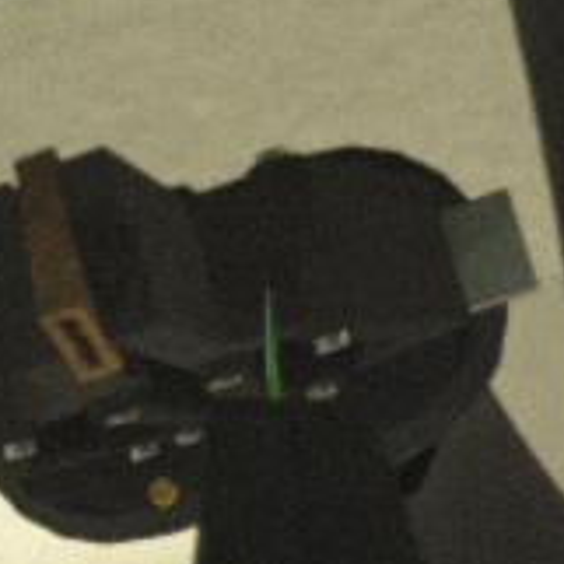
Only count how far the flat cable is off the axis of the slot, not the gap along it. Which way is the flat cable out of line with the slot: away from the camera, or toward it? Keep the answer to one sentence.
It is out of line toward the camera.
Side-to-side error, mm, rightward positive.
20 mm
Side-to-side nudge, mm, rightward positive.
-20 mm
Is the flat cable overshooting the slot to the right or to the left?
right
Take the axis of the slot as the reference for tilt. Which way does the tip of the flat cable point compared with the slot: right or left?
Right
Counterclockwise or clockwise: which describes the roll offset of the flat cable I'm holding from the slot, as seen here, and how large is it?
Clockwise, 20.7°.
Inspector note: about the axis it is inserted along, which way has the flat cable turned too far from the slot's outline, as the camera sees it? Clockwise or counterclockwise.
clockwise
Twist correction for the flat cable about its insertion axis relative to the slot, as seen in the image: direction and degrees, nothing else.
counterclockwise 20.7°
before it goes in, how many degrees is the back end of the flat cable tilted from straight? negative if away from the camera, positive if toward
+30.0°
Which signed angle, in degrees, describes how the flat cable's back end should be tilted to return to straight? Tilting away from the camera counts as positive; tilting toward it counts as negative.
+30.0°
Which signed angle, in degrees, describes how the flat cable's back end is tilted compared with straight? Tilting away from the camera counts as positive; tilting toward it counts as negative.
-30.0°
